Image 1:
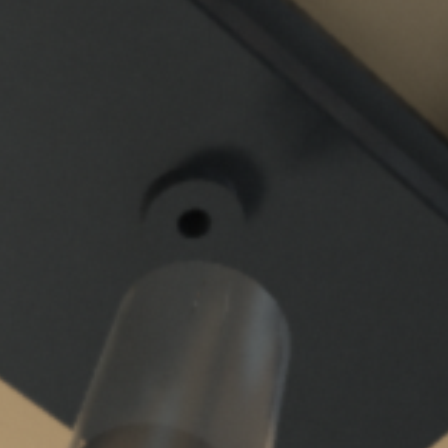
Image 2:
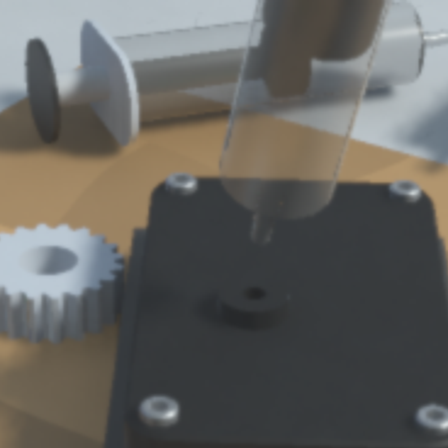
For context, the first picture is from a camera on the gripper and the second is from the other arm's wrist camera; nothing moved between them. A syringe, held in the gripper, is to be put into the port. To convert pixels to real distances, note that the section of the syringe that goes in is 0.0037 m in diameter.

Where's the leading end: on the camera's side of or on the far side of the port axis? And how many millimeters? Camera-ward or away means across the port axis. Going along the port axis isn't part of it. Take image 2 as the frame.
2.5 mm to the far side
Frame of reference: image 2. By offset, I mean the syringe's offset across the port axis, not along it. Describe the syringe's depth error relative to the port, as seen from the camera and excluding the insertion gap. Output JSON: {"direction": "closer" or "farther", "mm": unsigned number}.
{"direction": "farther", "mm": 2.5}
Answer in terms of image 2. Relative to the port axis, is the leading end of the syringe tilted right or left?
left
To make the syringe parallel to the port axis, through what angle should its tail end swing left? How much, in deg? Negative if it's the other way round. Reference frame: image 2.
10
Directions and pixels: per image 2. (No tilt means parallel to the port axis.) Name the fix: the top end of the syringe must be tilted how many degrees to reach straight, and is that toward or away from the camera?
15 degrees away from the camera
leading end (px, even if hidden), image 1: [218, 279]
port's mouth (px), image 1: [194, 223]
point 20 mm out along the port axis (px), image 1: [224, 321]
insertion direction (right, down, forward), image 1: [-0.03, -0.44, 0.90]
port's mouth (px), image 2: [254, 293]
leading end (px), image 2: [259, 237]
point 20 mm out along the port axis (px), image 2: [258, 178]
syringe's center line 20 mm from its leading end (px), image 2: [286, 139]
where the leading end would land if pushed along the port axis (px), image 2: [257, 286]
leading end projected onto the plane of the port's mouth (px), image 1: [205, 239]
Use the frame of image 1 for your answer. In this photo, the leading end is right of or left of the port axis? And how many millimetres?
0.7 mm right
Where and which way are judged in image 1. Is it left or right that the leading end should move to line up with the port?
left
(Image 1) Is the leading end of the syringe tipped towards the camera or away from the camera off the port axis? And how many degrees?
8 degrees away
